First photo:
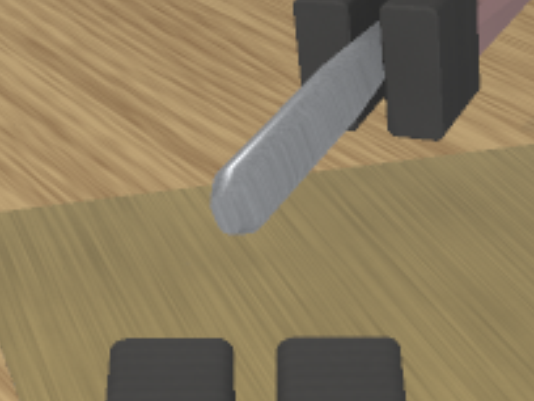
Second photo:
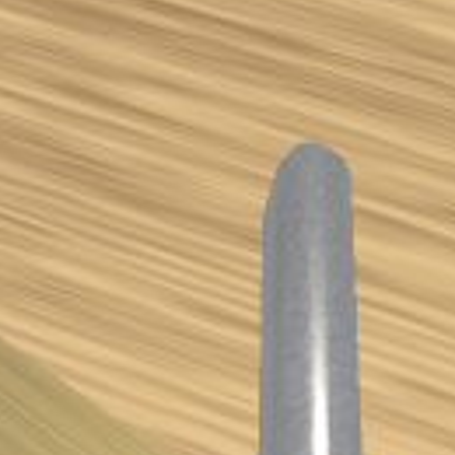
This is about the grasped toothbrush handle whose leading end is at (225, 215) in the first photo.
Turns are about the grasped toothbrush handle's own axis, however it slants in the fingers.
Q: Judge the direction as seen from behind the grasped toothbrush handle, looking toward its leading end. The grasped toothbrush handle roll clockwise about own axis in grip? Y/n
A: yes

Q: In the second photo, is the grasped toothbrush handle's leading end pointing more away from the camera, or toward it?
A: away

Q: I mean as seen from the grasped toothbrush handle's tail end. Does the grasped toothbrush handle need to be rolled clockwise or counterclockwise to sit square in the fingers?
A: counterclockwise

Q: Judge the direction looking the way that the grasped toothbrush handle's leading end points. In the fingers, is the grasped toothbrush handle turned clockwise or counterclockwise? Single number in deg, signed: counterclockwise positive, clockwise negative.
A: -15
